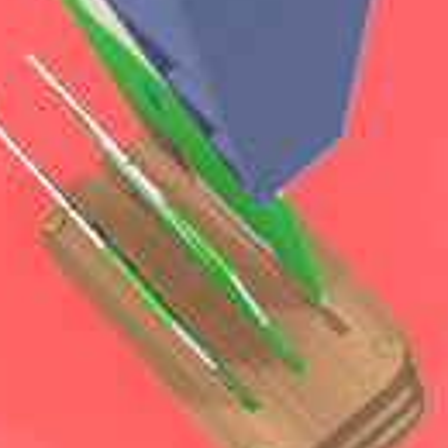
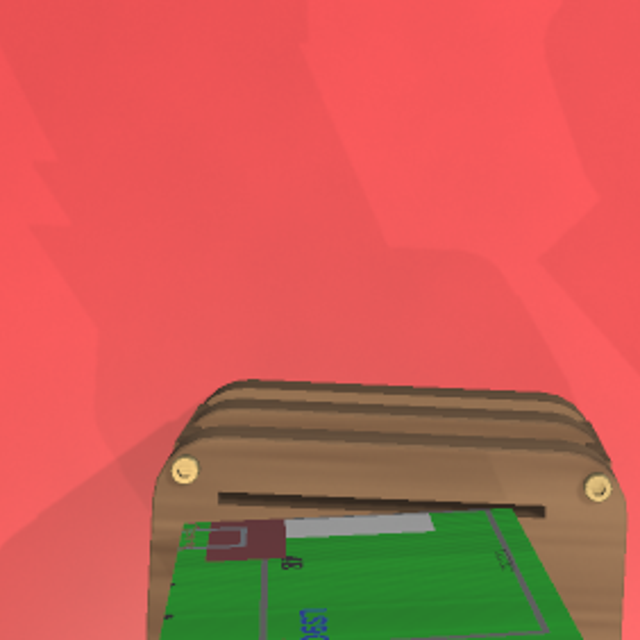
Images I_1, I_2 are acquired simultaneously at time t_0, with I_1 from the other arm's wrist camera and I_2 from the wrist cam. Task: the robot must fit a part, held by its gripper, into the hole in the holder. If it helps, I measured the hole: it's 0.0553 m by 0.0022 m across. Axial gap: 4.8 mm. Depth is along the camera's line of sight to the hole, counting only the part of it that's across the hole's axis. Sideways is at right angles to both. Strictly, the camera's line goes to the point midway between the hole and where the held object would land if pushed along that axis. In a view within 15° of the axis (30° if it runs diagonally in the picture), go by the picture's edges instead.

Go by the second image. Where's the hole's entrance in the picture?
[382, 505]
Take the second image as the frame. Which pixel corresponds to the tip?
[350, 517]
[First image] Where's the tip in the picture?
[236, 219]
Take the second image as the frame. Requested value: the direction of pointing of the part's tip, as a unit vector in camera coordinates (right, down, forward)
[-0.12, -0.01, 0.99]
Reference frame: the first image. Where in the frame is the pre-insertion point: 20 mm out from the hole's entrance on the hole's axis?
[235, 201]
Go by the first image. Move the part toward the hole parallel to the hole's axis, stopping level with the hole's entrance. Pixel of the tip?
[242, 228]
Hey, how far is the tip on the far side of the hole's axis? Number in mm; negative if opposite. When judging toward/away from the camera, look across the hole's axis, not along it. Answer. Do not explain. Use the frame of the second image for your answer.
1.0
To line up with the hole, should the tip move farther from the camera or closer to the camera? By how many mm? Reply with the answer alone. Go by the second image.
closer, 1.0 mm
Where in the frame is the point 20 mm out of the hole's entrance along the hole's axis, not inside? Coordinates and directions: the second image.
[379, 548]
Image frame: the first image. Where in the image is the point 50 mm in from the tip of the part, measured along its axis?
[176, 110]
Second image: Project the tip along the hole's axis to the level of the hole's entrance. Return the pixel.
[351, 508]
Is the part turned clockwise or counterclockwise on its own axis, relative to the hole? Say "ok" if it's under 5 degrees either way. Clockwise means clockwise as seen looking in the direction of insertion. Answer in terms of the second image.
ok
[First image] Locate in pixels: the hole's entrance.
[260, 242]
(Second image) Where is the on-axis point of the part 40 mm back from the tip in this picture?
[367, 619]
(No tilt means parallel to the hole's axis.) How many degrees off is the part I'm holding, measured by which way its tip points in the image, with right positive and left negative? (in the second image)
-6°
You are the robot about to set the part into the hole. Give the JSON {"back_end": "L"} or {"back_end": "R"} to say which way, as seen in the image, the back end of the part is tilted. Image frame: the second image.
{"back_end": "R"}
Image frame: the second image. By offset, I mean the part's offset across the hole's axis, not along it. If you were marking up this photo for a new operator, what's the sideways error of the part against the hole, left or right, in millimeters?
Left, 5.1 mm
